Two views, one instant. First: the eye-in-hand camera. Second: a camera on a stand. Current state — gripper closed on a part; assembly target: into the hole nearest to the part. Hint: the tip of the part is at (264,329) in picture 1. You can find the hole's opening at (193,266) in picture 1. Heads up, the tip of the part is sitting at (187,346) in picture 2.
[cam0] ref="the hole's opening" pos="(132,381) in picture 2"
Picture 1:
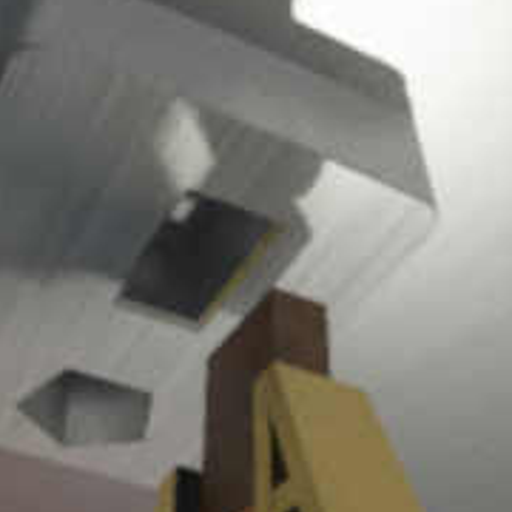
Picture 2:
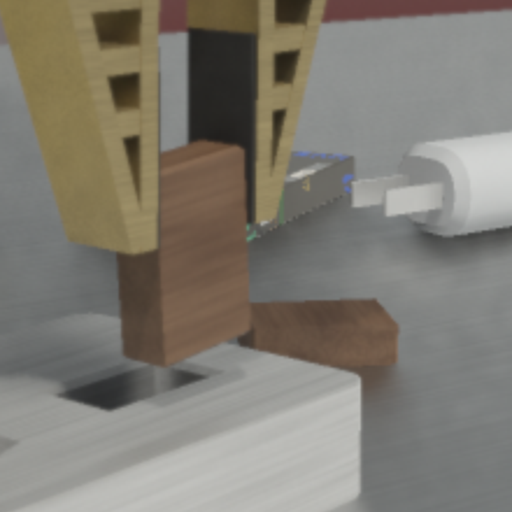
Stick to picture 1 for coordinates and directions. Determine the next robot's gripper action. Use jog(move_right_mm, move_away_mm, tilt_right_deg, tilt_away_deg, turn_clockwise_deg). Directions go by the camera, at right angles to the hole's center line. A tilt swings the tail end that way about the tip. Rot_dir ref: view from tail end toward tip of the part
jog(-9.7, -4.9, 2, -4, 0)
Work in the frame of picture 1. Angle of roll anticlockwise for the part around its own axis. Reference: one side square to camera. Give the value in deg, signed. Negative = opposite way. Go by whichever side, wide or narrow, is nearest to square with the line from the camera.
-30.0
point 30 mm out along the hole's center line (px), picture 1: (189,450)
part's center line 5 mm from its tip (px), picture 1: (264,359)
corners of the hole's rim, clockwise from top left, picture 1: (189,194), (276,227), (197,328), (117,301)
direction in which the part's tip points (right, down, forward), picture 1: [0.03, -0.80, 0.59]
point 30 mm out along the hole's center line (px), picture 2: (130,185)
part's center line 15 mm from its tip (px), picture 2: (183,247)
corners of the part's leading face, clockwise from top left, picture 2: (128,358), (209,325), (244,333), (165,368)
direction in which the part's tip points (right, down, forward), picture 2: [0.04, 0.96, 0.29]
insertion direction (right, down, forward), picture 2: [0.00, 0.97, 0.23]
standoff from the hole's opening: 7.4 mm
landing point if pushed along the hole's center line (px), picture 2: (188,394)
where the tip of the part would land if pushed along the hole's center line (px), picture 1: (262,288)
